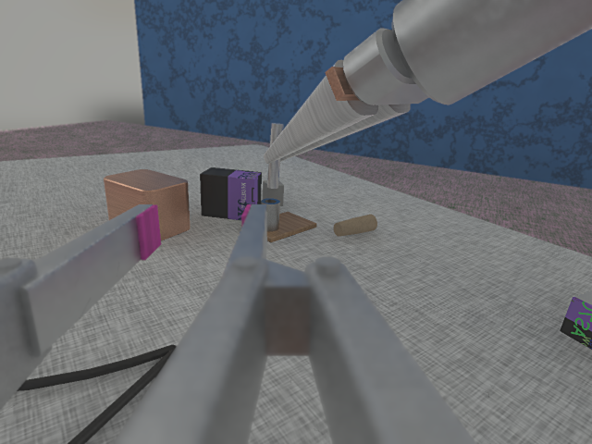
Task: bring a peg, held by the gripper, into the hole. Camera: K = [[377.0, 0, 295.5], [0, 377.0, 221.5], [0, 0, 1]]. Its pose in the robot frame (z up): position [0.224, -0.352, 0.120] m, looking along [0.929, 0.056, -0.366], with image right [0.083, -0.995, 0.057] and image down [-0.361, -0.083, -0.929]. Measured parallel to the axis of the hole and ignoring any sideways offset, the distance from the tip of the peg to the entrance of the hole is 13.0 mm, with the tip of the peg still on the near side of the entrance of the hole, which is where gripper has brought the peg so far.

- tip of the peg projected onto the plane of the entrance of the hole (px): (272, 202)

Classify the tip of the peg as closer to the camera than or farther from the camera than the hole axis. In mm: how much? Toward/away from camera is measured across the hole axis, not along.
Hard to tell from this view: probably between 8.0 mm closer and 3.0 mm farther. A closer look or another angle would help.
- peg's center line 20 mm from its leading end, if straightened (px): (273, 162)
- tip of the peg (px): (272, 187)
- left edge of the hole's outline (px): (264, 201)
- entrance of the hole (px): (270, 201)
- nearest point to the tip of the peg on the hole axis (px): (271, 186)

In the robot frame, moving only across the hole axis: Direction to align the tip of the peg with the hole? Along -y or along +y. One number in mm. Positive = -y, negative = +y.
-1.6

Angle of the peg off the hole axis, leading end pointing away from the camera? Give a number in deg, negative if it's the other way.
-3
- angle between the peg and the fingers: 56 degrees

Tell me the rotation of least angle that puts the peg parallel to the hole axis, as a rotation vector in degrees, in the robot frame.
[-2, -3, 0]

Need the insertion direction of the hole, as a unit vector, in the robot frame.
[0.00, 0.00, -1.00]

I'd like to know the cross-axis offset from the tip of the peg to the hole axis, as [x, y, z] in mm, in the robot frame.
[3.1, 1.6, 0.0]

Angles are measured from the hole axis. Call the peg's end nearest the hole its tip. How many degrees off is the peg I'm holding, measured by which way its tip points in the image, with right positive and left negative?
-2°

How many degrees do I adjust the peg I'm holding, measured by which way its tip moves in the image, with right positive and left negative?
2°
